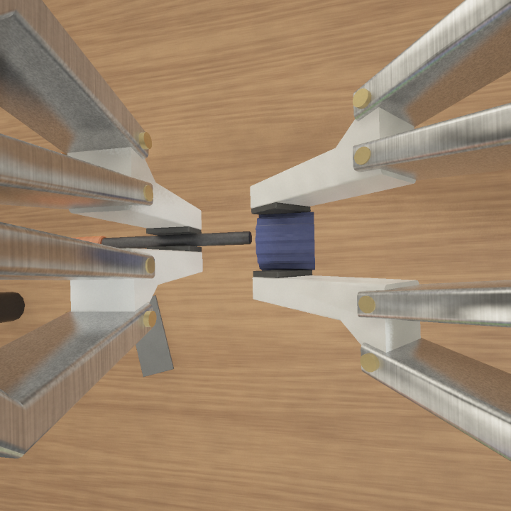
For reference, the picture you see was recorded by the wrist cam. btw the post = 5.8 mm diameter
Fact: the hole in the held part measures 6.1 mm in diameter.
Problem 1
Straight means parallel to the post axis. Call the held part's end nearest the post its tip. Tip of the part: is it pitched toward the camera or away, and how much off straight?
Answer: Away, 2.1°

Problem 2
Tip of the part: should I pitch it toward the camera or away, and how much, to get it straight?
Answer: Toward, 2.1°

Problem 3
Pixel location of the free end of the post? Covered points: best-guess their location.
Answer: (251, 237)

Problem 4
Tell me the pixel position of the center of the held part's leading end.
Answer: (261, 242)

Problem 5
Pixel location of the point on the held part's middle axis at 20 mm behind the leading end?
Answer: (307, 241)

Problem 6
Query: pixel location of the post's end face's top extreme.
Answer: (250, 232)

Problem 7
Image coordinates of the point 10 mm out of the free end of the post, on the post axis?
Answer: (273, 236)

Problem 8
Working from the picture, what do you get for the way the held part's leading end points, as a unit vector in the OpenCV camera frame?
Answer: [-0.98, 0.02, 0.20]

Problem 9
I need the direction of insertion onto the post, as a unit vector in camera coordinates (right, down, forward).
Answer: [-0.99, 0.03, 0.17]

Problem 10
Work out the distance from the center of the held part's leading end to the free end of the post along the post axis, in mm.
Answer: 4 mm

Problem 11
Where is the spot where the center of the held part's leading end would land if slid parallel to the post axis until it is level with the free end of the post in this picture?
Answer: (251, 242)
